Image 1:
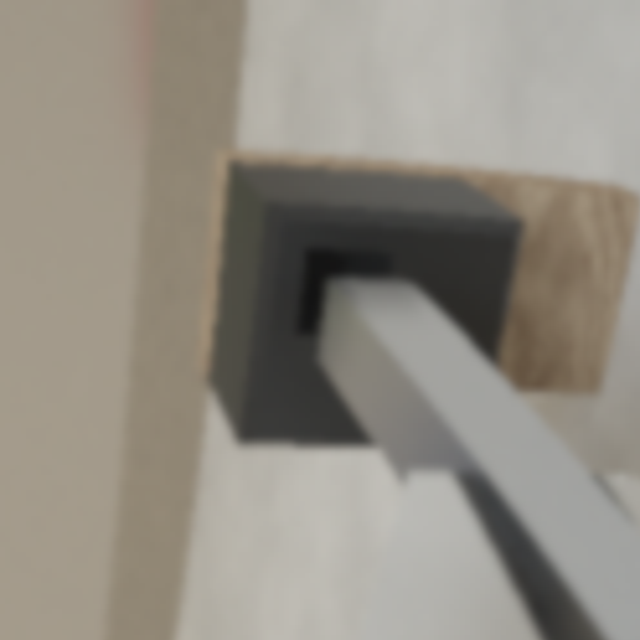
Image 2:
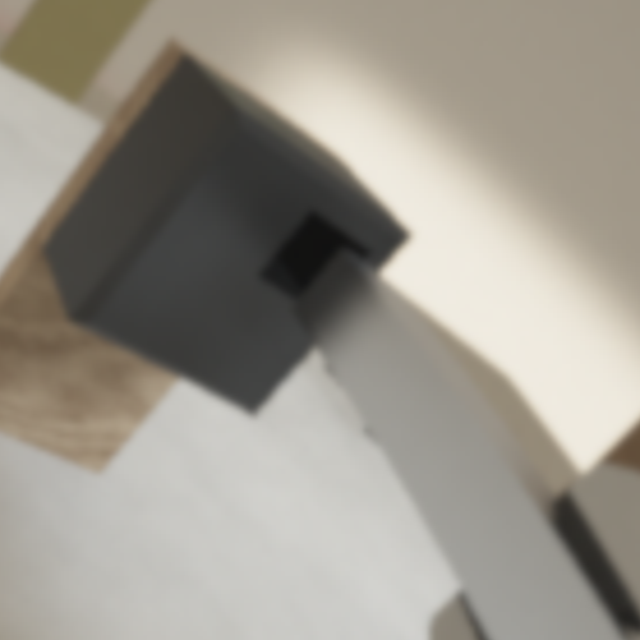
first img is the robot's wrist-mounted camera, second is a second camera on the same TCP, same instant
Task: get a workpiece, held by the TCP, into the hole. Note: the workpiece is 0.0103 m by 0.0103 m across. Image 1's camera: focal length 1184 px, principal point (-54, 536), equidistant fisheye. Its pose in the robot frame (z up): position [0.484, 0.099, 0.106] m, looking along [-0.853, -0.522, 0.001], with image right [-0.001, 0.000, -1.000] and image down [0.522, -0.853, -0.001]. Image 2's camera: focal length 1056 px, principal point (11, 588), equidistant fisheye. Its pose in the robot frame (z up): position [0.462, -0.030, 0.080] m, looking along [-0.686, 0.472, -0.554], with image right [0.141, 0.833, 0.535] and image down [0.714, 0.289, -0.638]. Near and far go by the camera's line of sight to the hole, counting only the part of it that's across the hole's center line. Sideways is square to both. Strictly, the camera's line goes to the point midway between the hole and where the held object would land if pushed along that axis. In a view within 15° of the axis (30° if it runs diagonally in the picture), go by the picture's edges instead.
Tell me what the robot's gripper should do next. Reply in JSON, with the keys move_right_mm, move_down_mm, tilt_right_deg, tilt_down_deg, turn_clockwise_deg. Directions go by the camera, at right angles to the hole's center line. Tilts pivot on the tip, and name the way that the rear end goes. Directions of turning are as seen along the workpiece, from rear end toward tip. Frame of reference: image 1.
{"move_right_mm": 0.5, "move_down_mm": 0.0, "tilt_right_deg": 0, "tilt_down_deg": 0, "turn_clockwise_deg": 0}
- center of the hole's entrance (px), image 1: (344, 293)
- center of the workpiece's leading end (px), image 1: (364, 321)
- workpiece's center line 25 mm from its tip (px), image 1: (439, 413)
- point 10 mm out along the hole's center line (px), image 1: (369, 323)
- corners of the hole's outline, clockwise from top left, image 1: (305, 247), (393, 252), (380, 338), (295, 335)
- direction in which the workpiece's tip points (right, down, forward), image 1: [0.00, -0.52, 0.85]
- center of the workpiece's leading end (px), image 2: (344, 297)
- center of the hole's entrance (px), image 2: (315, 263)
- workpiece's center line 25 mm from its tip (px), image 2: (430, 418)
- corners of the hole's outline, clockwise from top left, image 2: (312, 208), (372, 251), (317, 314), (256, 276)
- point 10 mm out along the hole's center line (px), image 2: (344, 302)
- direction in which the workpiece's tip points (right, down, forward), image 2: [-0.14, -0.71, 0.69]
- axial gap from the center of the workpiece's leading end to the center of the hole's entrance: 9 mm
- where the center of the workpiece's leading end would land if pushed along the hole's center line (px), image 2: (317, 260)
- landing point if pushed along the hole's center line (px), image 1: (341, 293)
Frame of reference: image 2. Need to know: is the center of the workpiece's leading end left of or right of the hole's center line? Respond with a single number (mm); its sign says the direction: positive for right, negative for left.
0
